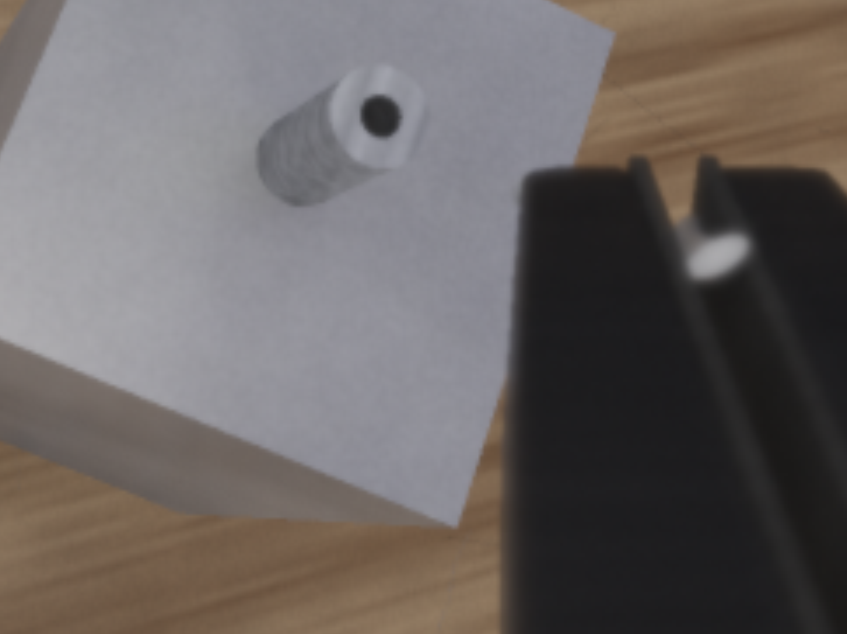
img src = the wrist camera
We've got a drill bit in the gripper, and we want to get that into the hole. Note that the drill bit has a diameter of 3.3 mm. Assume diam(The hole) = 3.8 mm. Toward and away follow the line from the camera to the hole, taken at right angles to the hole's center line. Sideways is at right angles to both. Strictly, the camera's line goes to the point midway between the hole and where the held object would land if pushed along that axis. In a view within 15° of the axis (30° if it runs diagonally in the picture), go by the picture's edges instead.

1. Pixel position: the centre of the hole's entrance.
(380, 116)
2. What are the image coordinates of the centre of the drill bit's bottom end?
(531, 193)
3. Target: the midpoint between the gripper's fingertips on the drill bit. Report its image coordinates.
(664, 213)
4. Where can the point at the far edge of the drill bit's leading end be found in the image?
(550, 185)
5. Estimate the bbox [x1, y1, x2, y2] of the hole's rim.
[359, 94, 401, 138]
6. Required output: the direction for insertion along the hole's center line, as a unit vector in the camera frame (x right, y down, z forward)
[-0.30, 0.20, 0.93]
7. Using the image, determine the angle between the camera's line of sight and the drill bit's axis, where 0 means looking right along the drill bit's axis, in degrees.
10
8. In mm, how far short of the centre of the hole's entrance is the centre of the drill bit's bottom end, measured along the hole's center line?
6.8 mm
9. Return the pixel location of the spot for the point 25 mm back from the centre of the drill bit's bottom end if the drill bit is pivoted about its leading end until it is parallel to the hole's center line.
(694, 134)
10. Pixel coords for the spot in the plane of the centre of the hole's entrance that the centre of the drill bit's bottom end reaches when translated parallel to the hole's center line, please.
(496, 206)
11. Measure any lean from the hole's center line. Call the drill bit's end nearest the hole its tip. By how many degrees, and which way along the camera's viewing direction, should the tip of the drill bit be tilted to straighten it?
20° toward the camera
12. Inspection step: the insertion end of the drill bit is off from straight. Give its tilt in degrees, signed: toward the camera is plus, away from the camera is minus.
-20°
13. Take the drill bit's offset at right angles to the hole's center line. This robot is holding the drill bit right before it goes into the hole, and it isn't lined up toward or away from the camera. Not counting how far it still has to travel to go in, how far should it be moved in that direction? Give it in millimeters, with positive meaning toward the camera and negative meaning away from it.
+6.3 mm
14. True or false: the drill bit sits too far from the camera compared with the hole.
True
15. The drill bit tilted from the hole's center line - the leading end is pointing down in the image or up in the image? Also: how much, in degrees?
4° up
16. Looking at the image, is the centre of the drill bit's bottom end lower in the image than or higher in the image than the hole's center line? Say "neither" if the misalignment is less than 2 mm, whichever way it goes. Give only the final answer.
lower
